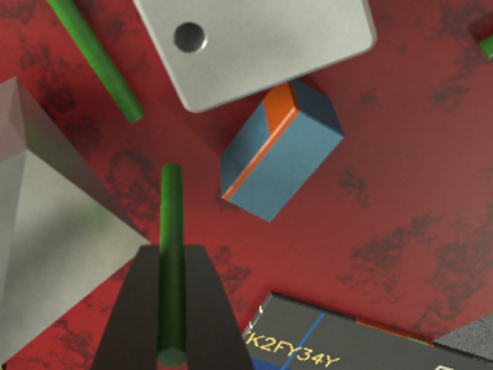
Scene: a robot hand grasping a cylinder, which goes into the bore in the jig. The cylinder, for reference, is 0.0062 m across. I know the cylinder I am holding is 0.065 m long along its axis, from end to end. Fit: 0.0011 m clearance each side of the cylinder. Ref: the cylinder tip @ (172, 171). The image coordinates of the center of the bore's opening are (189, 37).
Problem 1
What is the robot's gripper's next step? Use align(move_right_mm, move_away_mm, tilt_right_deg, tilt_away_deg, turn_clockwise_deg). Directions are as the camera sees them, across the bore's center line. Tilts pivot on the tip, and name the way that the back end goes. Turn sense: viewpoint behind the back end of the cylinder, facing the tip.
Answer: align(2.7, -41.8, -2, -3, 0)
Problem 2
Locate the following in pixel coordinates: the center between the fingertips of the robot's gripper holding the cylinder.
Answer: (172, 254)
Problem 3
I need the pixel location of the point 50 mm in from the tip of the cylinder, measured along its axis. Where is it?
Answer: (172, 303)
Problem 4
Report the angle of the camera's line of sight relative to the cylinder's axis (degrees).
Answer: 37°
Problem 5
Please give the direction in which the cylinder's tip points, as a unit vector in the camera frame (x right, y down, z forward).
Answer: [0.00, -0.58, 0.81]
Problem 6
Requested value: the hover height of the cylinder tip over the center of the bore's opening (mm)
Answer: 0 mm
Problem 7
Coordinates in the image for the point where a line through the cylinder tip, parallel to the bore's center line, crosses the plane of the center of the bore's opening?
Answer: (172, 170)
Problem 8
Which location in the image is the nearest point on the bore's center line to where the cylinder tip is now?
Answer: (189, 38)
